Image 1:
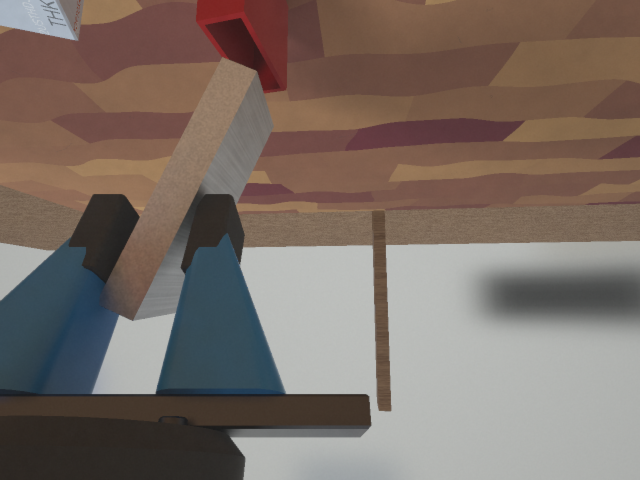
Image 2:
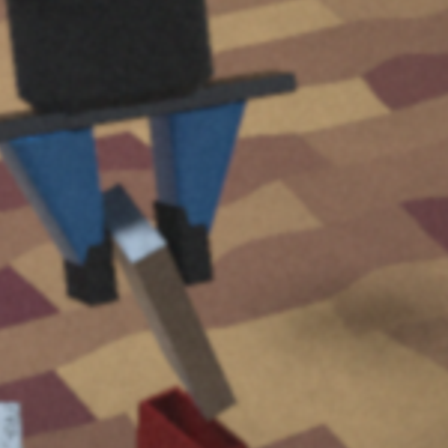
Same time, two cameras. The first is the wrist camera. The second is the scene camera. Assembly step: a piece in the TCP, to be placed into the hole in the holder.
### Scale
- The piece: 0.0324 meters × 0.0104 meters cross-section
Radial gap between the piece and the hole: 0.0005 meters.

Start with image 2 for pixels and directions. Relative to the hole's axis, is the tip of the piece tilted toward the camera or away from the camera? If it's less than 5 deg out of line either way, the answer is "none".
away
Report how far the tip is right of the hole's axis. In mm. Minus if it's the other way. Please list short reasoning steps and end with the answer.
Tip at x=200, y=380, hole at x=193, y=423
Gap along the axis ≈ 14.3 mm
Pushed straight in, it lands at x=197, y=417
Its miss has a component of 4.0 px right
Scale that way ≈ 3.27 px/mm
Offset = 4.0 / 3.27 = 1.2 mm
=> 1.2
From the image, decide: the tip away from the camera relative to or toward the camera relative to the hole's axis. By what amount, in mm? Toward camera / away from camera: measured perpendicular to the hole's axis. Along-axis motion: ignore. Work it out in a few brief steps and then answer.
Image 2: tip at x=200, y=380, hole at x=193, y=423
Image 1: tip at x=252, y=96, hole at x=247, y=60
Let g be the gap along the axis, d the offset away from image 2's camera, and s the offset to the right in image 2
s ≈ 1.2 mm
In image 2 it looks 13.0 mm out along the axis: 0.79 g + 0.62 d = 13.0
In image 1 it looks 9.9 mm out along the axis: 0.8 g - 0.59 d + 0.14 s = 9.9
Solving: g = 14.2 mm, d = 2.8 mm
=> away, 2.8 mm
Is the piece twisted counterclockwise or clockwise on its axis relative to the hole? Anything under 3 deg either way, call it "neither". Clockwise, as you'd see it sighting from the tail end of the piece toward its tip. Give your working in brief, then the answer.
Across its tip, its midline runs from x=185, y=389 to x=215, y=371
Matched to the hole, that would run from x=187, y=391 to x=213, y=369
So it's rolled about 13° clockwise
=> clockwise
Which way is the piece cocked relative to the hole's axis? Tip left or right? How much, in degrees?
right, 20 deg
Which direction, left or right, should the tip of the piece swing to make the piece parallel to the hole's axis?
left
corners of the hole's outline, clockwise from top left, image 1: x=204, y=24, x=240, y=17, x=280, y=88, x=252, y=92
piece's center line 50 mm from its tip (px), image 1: x=181, y=238
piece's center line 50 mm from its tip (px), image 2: x=150, y=273
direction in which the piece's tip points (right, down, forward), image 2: [0.19, 0.72, 0.66]
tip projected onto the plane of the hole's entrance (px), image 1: x=253, y=56
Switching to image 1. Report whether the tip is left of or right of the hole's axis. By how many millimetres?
right, 1.9 mm
